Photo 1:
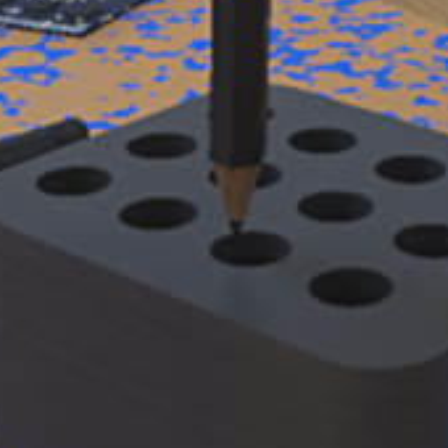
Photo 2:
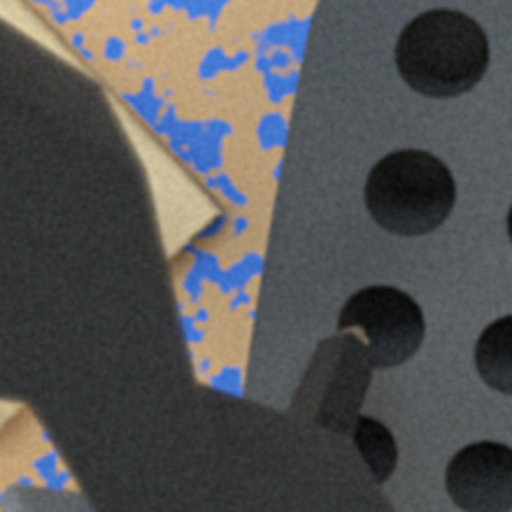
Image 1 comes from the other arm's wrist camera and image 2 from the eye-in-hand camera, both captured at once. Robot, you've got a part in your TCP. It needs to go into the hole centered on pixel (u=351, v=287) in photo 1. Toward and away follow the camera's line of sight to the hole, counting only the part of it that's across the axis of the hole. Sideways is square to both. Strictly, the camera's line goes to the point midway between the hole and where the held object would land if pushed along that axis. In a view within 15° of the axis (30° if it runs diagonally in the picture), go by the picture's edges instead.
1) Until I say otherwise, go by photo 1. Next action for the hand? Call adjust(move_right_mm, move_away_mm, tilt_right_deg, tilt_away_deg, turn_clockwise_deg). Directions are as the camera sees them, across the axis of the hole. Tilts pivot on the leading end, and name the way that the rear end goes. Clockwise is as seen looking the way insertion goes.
adjust(15.1, -10.0, -2, 3, 0)
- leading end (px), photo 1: (235,236)
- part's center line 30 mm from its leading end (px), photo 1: (240,29)
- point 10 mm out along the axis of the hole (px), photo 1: (351,217)
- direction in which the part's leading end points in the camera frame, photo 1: [-0.08, 0.93, 0.36]
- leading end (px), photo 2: (358,327)
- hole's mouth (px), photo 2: (355,453)
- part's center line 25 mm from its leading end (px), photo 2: (327,405)
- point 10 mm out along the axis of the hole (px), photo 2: (347,482)
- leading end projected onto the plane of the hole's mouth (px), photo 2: (360,321)
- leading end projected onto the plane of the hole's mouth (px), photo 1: (236,255)
